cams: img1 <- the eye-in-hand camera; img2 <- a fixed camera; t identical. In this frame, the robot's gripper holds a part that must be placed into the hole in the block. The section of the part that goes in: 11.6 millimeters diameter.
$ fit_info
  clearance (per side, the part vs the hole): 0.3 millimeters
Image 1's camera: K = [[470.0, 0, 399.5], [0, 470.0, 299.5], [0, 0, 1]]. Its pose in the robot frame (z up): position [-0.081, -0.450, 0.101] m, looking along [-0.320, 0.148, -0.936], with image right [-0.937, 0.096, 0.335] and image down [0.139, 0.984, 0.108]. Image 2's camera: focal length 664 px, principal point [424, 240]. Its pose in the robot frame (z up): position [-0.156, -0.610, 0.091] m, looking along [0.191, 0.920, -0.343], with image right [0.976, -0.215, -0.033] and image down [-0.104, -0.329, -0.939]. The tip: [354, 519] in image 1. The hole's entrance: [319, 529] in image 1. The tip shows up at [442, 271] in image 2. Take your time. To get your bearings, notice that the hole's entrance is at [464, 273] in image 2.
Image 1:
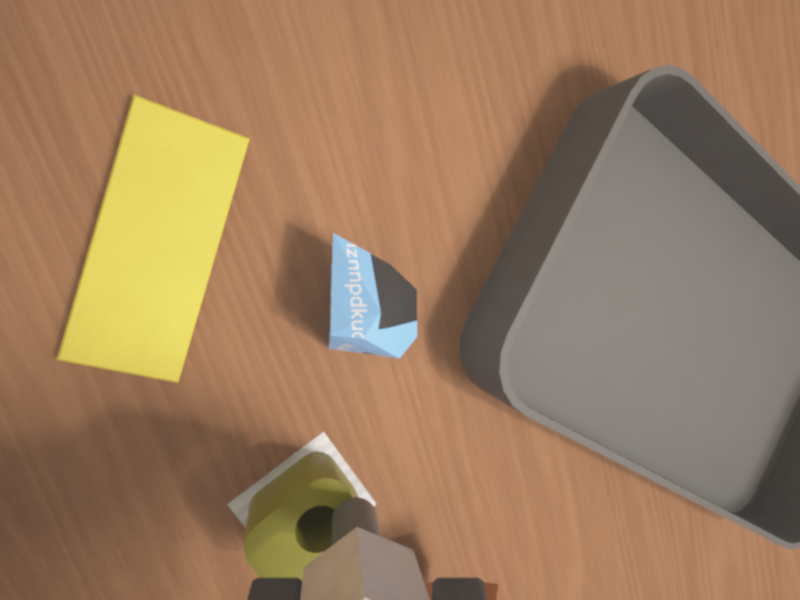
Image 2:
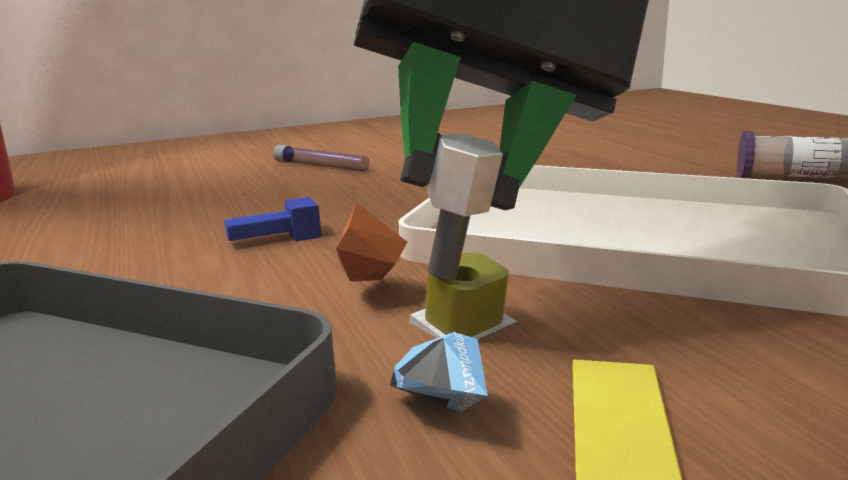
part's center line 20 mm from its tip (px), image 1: [359, 562]
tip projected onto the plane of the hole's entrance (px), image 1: [353, 516]
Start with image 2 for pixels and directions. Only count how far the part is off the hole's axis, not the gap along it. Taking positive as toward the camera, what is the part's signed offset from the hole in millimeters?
+3.5 mm
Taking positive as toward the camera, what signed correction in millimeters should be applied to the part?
-3.5 mm
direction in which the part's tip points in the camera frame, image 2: [-0.18, 0.89, 0.43]
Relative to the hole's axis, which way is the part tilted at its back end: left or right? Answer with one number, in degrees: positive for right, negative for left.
7
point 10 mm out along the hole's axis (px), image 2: [466, 250]
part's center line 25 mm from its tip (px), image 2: [455, 213]
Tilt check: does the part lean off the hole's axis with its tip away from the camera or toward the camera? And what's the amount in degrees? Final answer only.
1° toward
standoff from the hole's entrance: 1.8 mm
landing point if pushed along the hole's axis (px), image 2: [442, 276]
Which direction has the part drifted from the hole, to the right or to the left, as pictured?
It has drifted to the left.
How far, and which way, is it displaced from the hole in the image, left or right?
8.4 mm left
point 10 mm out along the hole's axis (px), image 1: [323, 548]
